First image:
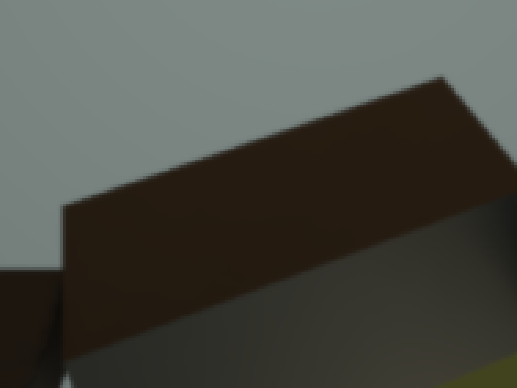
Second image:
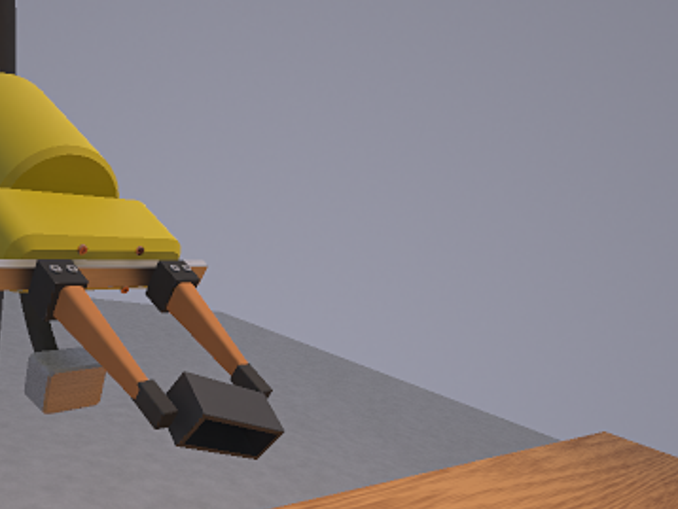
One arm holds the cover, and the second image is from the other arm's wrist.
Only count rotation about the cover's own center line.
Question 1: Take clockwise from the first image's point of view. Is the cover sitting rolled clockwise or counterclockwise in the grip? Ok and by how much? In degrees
Counterclockwise, 12°
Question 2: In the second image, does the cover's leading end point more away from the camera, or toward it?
Toward
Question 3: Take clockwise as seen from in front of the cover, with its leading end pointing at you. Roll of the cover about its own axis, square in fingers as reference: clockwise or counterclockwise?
Clockwise
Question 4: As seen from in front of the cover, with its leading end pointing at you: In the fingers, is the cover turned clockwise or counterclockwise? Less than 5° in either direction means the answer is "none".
Clockwise
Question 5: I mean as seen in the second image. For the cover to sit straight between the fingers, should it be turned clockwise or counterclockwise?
Counterclockwise
